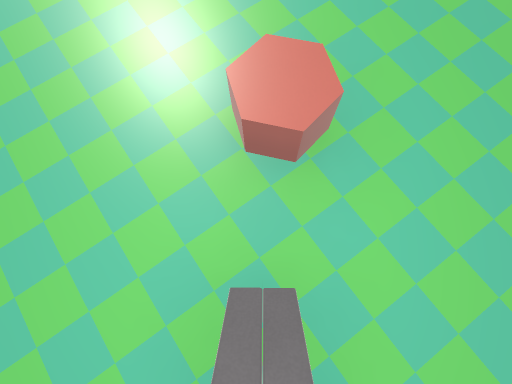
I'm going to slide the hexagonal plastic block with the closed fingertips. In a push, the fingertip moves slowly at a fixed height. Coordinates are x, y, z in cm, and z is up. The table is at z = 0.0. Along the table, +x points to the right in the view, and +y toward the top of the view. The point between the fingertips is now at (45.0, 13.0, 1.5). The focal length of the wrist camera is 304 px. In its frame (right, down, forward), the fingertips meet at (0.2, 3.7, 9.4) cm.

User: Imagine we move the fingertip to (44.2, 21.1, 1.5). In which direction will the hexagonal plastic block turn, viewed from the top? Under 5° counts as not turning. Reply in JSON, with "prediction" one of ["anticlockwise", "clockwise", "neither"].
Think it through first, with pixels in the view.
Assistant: The push goes from (262, 312) to (242, 91).
In the view, it goes mostly up.
The center of mass is at (281, 101).
The push's line passes left of the center of mass.
Pushing up, left of the center of mass, turns it clockwise.
Answer: {"prediction": "clockwise"}

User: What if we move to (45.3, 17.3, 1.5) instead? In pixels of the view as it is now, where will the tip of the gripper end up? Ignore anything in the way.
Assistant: (271, 182)

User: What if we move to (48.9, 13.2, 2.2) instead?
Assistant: (399, 309)

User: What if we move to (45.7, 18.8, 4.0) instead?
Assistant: (287, 103)

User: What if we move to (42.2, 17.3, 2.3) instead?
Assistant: (178, 174)
